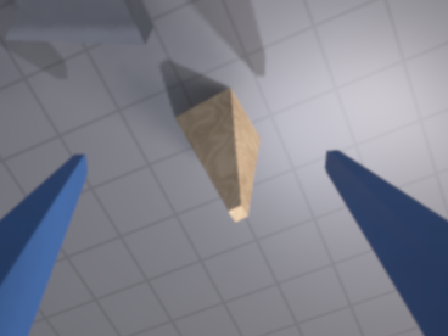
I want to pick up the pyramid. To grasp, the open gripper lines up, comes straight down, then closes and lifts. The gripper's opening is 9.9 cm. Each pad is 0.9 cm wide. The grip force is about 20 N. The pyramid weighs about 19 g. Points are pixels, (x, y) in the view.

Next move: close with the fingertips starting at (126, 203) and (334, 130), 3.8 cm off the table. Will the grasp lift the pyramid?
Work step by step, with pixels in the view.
Way in: clear.
The fingers overlap it by 3.0 cm from their tips.
Width at the pads: 1.9 cm
Once gripped, the pads press on it about 15° from head-on.
Weight: about 19 g
Center of mass: (222, 146), 0.0 cm horizontally from the middle of where it's gripped
The pads can hold that.
Answer: Yes
